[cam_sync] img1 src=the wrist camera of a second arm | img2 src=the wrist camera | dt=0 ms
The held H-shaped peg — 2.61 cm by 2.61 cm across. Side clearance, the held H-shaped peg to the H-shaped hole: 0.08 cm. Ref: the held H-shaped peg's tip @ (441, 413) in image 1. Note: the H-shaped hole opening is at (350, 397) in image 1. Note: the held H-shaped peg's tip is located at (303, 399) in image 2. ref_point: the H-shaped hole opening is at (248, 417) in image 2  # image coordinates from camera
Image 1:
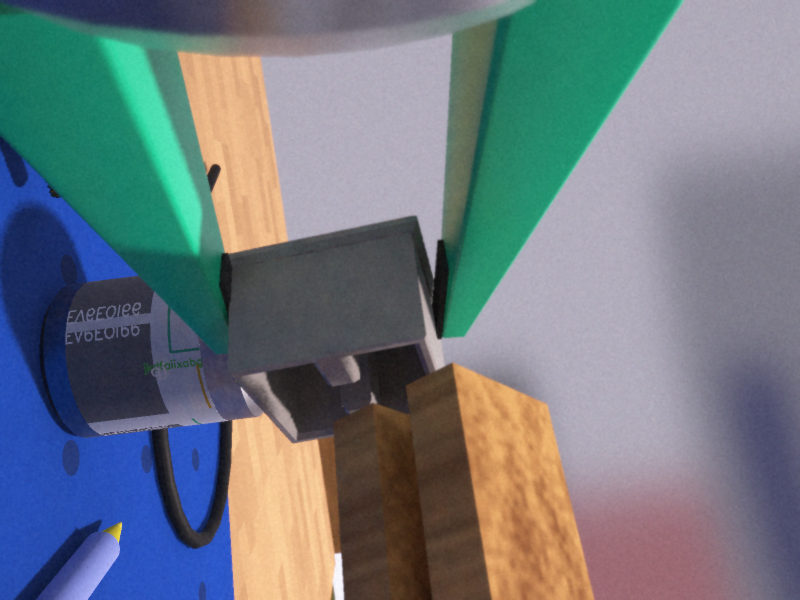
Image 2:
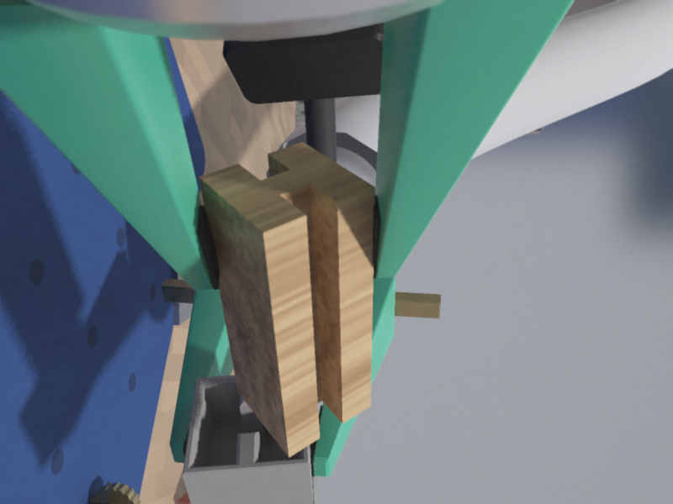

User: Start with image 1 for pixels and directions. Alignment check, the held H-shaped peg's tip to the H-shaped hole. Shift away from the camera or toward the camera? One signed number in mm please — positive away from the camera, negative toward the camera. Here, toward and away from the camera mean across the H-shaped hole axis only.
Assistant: 2
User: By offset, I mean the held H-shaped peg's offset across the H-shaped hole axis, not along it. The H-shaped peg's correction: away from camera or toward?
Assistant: Away from the camera.
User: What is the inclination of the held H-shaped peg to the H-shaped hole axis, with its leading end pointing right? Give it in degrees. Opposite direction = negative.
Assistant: 0
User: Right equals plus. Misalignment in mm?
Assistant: 15 mm
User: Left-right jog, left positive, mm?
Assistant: 15 mm
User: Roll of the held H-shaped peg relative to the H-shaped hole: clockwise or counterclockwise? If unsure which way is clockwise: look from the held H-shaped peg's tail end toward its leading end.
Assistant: Counterclockwise
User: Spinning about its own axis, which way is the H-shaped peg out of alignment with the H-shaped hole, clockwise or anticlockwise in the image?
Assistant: It's out anticlockwise.
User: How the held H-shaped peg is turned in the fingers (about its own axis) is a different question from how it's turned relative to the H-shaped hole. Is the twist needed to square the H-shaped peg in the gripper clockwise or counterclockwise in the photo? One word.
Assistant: clockwise
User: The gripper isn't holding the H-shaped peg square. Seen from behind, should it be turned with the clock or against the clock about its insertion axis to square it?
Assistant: It should be turned with the clock.
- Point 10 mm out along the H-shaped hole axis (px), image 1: (355, 451)
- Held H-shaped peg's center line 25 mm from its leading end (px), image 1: (464, 565)
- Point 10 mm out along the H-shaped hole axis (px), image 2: (244, 393)
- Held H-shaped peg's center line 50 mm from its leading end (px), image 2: (291, 252)
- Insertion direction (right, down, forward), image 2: [0.02, 0.80, 0.60]
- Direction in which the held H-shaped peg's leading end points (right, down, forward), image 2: [0.02, 0.80, 0.60]
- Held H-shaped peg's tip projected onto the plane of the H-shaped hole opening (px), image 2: (304, 412)
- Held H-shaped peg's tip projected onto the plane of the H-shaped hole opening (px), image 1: (436, 381)
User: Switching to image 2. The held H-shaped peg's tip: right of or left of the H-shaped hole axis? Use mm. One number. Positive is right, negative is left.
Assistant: 15
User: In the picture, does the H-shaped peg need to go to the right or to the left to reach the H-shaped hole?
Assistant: It needs to go to the left.
